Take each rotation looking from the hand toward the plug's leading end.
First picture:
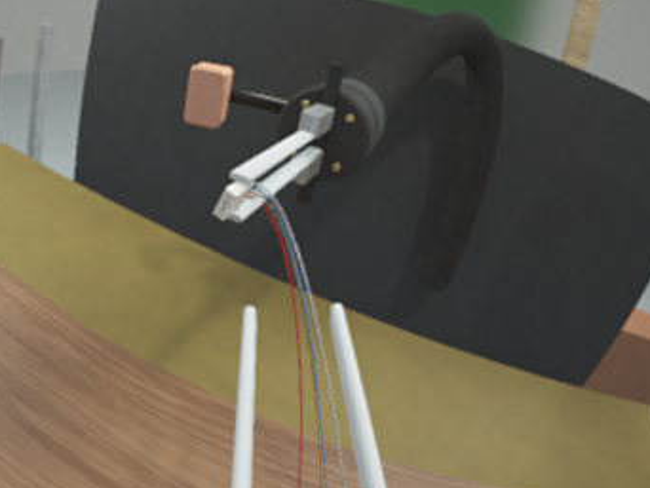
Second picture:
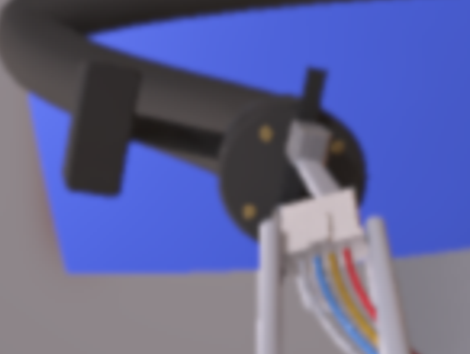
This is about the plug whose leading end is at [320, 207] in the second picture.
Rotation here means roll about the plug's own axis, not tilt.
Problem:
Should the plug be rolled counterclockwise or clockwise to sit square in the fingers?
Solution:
clockwise
